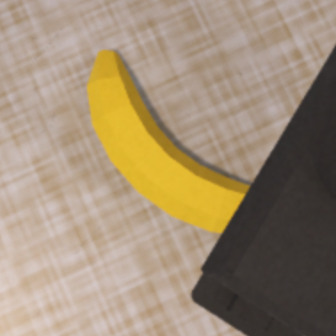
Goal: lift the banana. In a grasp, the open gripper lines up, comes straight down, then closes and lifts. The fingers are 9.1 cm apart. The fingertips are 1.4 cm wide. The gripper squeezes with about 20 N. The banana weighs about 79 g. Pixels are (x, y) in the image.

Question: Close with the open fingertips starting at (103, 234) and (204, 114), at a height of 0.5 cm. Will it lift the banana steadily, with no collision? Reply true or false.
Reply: true
